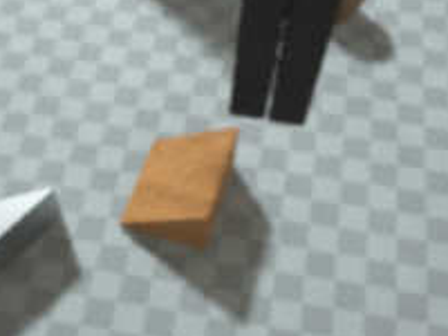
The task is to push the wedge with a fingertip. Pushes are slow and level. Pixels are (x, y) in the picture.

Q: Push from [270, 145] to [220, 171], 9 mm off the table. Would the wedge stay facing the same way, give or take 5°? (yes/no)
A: no
